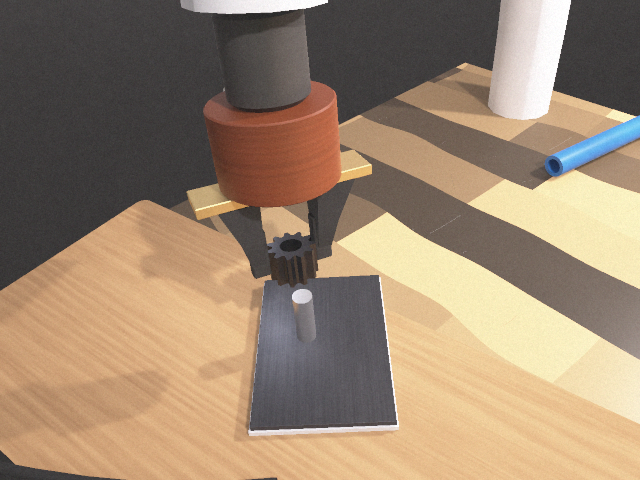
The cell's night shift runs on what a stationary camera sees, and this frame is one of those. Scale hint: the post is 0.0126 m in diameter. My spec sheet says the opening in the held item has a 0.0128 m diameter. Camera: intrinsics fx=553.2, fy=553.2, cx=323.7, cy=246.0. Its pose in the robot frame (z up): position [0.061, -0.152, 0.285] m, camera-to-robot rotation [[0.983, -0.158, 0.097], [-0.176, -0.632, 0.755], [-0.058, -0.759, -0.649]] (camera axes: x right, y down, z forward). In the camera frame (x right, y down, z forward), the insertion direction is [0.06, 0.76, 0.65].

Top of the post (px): x=302, y=296
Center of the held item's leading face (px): x=294, y=272
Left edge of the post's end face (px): x=291, y=297
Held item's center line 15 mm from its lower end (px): x=291, y=251
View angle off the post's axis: 44.7 deg
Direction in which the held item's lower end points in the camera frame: [0.08, 0.83, 0.56]
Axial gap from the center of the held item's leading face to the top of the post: 21.5 mm
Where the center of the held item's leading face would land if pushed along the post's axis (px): x=297, y=298
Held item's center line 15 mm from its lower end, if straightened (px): x=292, y=253

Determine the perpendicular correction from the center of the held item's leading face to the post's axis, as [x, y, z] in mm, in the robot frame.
[2.8, 1.1, 0.0]

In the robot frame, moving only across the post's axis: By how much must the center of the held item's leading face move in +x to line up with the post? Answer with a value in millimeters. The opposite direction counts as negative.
2.8

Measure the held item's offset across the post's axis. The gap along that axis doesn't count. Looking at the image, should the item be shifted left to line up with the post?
No

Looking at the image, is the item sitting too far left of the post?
Yes

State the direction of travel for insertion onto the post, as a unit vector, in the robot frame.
[0.00, 0.00, -1.00]

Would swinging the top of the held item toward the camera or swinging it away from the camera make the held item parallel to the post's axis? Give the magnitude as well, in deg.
Toward, 6.7 deg

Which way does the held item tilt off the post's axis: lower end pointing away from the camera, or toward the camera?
Toward
